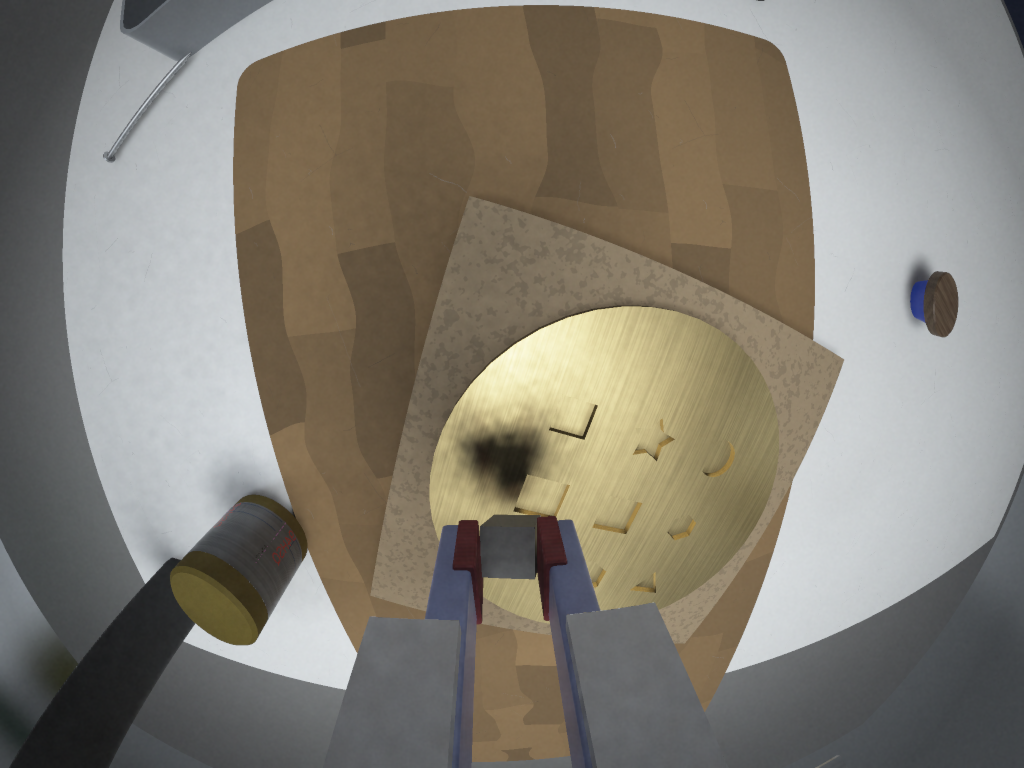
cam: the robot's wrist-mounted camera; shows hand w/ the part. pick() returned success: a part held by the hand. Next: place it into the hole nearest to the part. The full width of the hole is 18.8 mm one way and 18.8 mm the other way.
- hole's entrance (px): x=541, y=498
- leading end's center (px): x=517, y=537
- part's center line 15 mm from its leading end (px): x=511, y=546
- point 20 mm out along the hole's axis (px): x=546, y=526
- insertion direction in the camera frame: [-0.03, -0.27, 0.96]
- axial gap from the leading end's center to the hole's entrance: 23.3 mm
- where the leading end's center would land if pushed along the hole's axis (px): x=514, y=503
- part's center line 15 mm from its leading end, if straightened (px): x=519, y=563

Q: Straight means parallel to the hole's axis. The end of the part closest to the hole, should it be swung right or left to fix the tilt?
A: It should be swung left.

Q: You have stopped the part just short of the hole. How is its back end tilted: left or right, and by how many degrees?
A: Left, 6.8°

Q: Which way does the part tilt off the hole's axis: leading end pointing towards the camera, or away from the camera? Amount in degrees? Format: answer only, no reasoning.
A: 26.1° away

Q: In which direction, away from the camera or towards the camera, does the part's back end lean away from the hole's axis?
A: towards

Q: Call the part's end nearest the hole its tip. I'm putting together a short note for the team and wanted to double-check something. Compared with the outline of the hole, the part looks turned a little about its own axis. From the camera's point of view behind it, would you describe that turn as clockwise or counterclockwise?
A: Counterclockwise

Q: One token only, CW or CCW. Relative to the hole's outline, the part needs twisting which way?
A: CW

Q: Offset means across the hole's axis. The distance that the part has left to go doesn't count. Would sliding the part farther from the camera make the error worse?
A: Yes

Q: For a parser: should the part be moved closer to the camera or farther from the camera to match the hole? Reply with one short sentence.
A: It should be moved closer to the camera.
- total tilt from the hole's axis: 26.9°
